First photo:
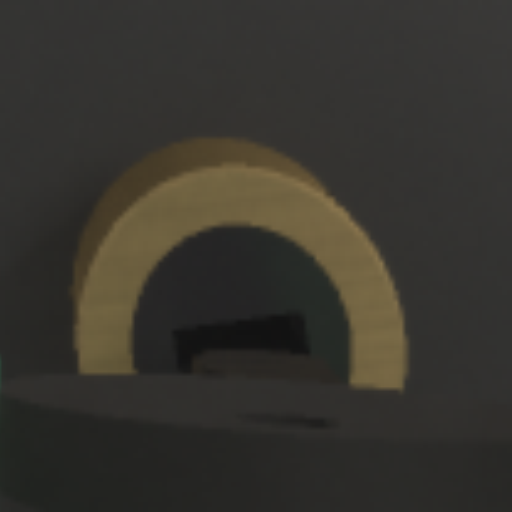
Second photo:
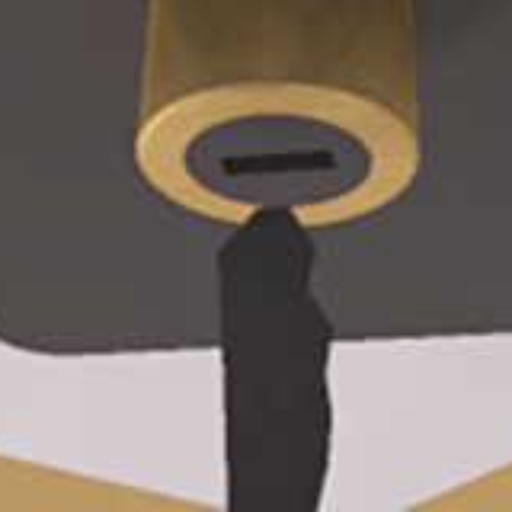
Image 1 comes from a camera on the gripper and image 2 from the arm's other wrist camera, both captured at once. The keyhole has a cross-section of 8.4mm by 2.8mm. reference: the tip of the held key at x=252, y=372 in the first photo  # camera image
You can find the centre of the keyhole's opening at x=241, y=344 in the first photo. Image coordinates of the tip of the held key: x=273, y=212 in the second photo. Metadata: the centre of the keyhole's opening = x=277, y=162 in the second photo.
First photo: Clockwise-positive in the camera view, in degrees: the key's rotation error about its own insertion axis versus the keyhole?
10°
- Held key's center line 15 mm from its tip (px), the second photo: x=285, y=435
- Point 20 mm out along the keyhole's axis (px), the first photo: x=281, y=437
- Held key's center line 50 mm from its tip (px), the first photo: x=292, y=481
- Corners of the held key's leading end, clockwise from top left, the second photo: x=256, y=207, x=290, y=205, x=290, y=216, x=256, y=218
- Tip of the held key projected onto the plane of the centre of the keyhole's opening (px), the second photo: x=275, y=158
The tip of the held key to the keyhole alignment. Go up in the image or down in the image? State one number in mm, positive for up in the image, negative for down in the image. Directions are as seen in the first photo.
0.6
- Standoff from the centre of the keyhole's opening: 4.3 mm
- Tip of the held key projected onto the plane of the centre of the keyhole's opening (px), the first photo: x=244, y=354
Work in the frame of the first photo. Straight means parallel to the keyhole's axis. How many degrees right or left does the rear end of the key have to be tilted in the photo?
4° right.
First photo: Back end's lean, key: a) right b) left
b
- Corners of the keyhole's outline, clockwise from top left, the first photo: x=172, y=329, x=302, y=311, x=310, y=359, x=179, y=378
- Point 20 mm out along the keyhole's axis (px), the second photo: x=269, y=439
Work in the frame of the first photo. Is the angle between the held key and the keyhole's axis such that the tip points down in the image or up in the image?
Down
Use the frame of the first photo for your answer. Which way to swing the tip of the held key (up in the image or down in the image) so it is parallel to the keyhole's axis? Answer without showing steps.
Up
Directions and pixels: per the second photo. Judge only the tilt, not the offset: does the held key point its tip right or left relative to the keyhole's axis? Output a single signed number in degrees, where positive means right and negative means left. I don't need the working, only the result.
-5
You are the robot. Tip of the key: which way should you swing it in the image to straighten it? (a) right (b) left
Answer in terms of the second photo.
a
